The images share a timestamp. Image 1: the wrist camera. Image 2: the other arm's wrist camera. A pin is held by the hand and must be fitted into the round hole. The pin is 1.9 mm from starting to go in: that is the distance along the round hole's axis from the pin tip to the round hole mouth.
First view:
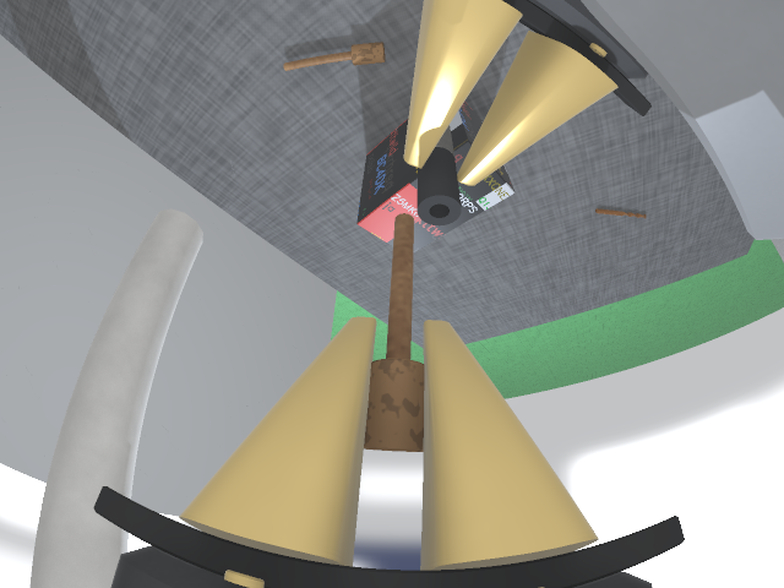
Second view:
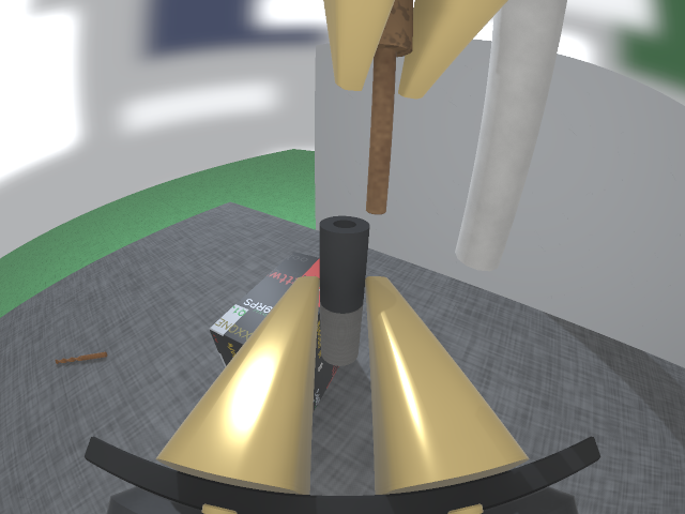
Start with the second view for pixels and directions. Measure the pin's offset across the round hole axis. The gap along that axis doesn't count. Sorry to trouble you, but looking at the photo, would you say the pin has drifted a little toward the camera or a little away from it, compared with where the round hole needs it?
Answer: away
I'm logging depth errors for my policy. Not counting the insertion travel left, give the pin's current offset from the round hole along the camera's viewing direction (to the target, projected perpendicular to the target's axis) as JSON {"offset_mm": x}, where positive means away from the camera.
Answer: {"offset_mm": 7}
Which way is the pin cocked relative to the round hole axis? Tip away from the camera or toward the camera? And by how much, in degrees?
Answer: 0°
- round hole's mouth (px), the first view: (439, 211)
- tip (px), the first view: (404, 219)
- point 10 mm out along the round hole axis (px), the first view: (440, 236)
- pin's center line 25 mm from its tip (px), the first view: (401, 289)
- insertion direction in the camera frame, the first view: [0.05, -0.88, 0.48]
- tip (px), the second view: (375, 211)
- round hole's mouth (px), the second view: (344, 223)
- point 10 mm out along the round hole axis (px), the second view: (346, 187)
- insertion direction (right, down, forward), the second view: [-0.03, 0.89, 0.46]
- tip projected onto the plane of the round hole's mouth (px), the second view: (375, 217)
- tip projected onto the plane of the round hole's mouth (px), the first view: (404, 214)
